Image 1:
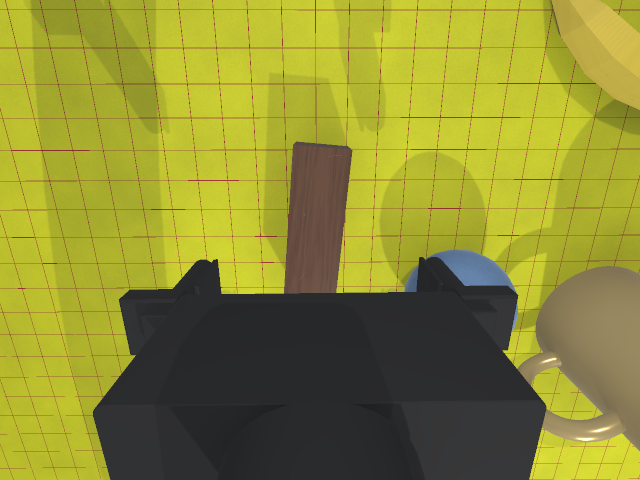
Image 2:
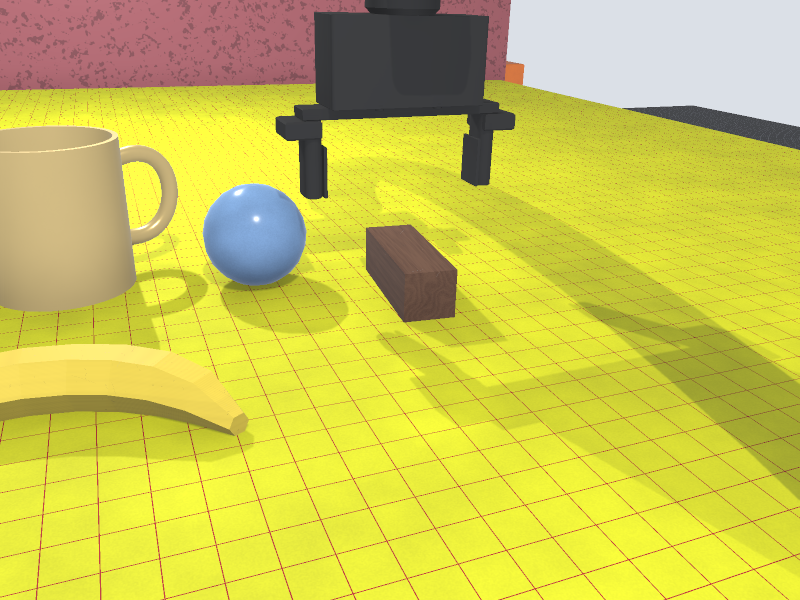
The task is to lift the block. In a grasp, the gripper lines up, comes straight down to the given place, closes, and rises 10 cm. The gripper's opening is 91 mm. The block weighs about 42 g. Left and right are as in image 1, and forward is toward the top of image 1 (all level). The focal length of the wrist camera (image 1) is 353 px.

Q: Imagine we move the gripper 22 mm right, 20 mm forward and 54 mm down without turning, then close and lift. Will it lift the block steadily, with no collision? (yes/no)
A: yes
